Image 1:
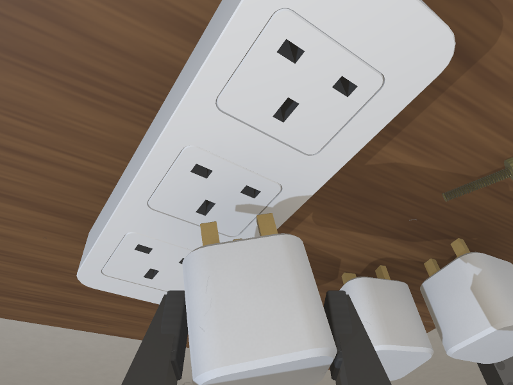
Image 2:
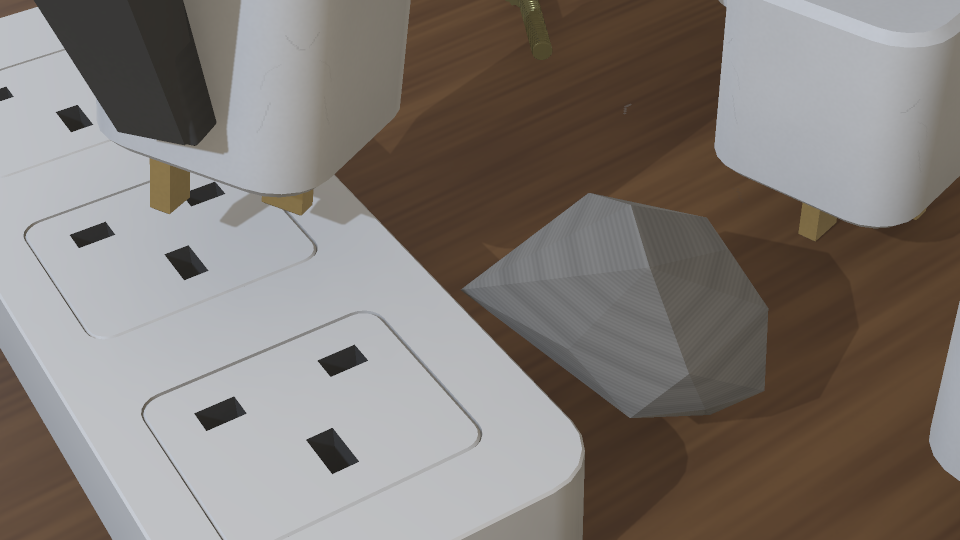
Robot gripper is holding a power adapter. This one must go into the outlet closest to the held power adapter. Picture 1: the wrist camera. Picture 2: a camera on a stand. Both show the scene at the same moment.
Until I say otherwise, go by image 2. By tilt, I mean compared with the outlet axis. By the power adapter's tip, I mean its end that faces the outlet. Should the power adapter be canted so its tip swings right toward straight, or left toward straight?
Right
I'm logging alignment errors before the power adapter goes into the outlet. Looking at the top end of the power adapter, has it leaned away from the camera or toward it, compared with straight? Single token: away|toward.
away
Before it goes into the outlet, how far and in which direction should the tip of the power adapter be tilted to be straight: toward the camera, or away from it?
2° away from the camera
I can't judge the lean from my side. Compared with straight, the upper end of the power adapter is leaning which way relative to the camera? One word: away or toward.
away
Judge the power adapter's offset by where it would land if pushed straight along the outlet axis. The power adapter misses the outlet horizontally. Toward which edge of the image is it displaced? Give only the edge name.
right
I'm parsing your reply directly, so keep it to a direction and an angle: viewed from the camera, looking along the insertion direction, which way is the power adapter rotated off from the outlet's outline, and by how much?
counterclockwise 34°
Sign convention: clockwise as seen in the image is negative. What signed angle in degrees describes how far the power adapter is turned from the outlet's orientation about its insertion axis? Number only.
34
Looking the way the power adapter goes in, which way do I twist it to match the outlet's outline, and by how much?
Clockwise, 34°
